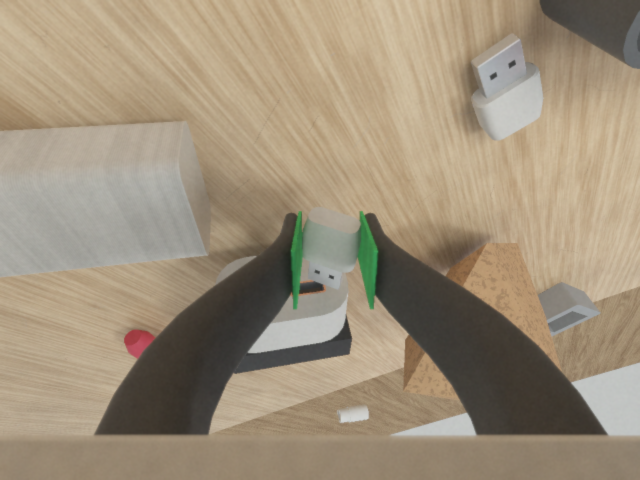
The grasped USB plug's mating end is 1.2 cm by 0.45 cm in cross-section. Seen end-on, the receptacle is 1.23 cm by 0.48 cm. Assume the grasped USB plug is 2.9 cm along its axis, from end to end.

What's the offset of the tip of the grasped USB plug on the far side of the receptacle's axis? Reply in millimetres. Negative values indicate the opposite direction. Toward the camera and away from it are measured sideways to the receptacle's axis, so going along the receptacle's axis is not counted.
-1.4
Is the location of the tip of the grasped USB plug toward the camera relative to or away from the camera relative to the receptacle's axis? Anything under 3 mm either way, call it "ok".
ok
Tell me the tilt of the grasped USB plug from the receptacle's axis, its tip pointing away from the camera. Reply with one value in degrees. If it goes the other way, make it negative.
-5
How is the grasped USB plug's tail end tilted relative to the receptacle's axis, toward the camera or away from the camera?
away
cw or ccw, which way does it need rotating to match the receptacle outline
ccw
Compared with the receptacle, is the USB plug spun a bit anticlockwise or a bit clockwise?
clockwise
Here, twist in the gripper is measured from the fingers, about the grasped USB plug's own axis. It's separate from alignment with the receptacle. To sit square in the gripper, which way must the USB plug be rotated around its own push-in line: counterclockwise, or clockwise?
It must be rotated counterclockwise, by 21 degrees.
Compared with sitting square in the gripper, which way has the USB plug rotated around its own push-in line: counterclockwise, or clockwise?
It has rotated clockwise, by 21 degrees.
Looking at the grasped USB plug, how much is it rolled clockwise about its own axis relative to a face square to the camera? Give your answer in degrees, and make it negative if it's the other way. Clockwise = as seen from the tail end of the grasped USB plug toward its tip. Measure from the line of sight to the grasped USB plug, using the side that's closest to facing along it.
14
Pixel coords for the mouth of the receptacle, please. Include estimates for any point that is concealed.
x=307, y=287
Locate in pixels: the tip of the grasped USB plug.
x=325, y=280
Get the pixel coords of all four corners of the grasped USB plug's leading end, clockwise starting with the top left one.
x=312, y=270, x=342, y=281, x=338, y=290, x=307, y=279
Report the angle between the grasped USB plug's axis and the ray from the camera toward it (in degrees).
39
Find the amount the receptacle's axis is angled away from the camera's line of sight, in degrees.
32
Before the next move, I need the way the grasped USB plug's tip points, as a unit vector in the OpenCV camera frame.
[-0.09, 0.71, 0.70]
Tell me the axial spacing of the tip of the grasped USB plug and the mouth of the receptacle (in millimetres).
7.0
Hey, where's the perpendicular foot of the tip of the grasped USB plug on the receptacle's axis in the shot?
x=306, y=277
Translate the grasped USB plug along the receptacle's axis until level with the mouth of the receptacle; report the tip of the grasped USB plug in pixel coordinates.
x=324, y=290
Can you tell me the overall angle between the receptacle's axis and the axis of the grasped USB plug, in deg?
7
